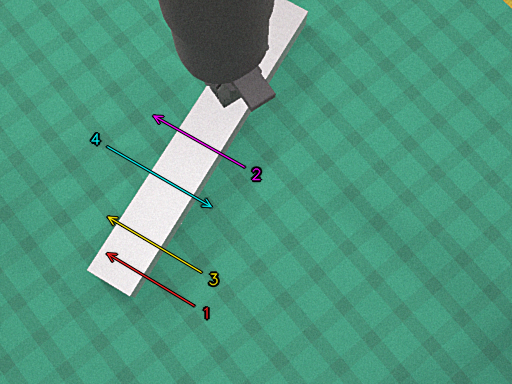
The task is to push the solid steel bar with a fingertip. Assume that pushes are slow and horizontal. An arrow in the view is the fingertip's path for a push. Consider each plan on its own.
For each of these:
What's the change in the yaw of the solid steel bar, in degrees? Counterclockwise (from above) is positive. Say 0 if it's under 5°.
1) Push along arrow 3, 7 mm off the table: -23
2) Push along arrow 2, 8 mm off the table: -26
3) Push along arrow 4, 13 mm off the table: 27
